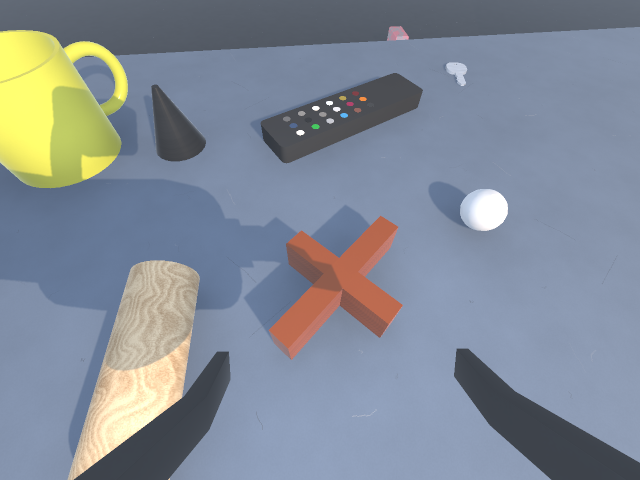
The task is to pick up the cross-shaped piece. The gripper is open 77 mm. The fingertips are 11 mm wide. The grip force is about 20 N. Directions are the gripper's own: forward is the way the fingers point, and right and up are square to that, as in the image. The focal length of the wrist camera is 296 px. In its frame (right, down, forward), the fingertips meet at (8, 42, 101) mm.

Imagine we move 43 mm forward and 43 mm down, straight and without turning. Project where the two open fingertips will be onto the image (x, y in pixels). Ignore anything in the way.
(258, 390) and (408, 388)

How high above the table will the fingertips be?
14 mm

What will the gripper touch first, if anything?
Nothing
